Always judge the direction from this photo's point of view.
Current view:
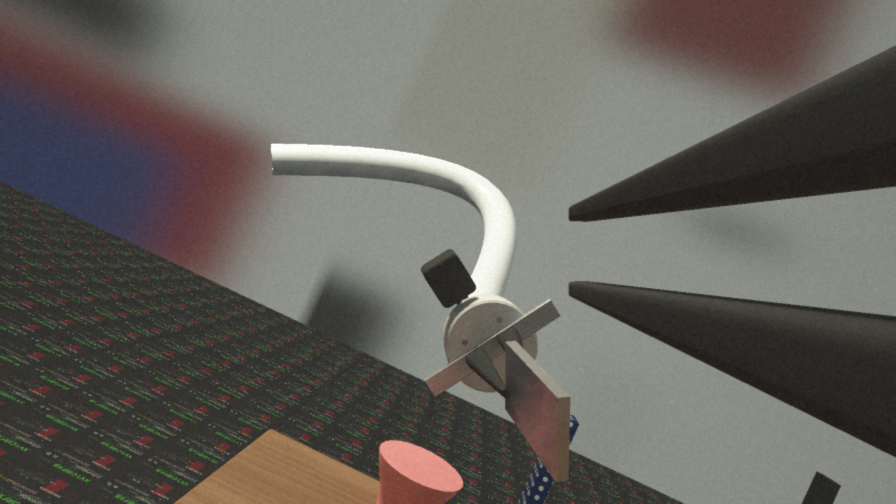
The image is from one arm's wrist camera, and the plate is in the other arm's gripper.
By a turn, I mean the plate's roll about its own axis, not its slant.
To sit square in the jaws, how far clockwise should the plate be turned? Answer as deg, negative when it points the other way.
-31
